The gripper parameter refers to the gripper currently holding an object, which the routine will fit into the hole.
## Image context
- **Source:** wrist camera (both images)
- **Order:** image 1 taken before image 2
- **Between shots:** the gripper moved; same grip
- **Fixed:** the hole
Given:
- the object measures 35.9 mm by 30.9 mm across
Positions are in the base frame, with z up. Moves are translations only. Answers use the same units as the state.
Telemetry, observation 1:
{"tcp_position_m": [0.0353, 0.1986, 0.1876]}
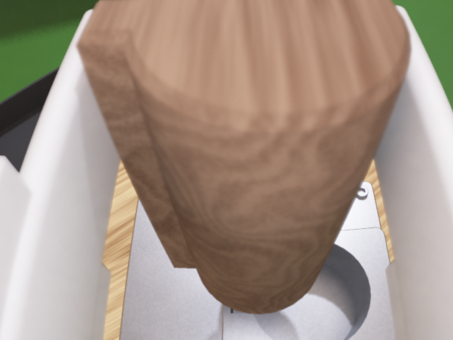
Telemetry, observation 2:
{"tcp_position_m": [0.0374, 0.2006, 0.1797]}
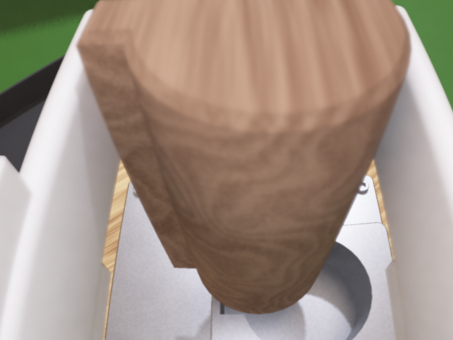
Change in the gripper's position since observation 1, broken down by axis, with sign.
[0.0021, 0.0020, -0.0079]
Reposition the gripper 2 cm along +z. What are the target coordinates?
[0.0374, 0.2006, 0.1997]
